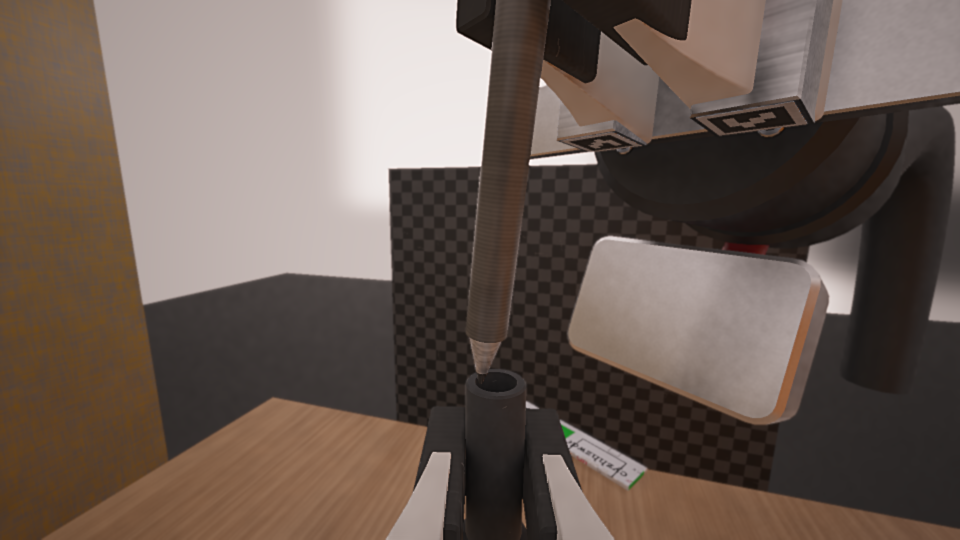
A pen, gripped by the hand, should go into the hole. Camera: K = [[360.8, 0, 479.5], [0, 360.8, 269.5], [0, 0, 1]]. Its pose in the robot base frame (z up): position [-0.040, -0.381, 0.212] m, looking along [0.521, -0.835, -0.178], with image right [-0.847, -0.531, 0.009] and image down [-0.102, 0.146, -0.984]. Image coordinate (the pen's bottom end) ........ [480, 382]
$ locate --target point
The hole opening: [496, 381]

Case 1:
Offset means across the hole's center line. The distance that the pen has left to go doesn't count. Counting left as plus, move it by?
-3.0 mm

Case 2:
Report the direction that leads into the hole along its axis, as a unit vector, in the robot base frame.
[0.00, 0.00, -1.00]

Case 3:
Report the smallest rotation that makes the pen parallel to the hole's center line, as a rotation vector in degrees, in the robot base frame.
[3, 8, 0]

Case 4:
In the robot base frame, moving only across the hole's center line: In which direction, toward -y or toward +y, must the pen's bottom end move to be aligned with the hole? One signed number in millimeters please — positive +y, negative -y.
-2.5

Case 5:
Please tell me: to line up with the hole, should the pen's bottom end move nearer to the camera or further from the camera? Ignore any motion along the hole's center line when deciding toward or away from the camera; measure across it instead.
Further

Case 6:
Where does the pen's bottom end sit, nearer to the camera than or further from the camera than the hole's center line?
Nearer

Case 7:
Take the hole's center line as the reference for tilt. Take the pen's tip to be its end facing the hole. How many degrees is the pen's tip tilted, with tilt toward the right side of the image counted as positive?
-5°

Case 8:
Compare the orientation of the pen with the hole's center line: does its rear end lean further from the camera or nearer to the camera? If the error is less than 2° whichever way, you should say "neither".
Nearer

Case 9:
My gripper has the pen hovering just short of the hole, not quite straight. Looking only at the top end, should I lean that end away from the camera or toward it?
Away from the camera.
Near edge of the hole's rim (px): [496, 392]
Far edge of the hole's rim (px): [495, 371]
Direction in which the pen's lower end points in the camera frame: [-0.10, 0.95, 0.30]
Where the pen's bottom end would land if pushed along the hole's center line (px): [480, 383]
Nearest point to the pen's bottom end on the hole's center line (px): [496, 380]
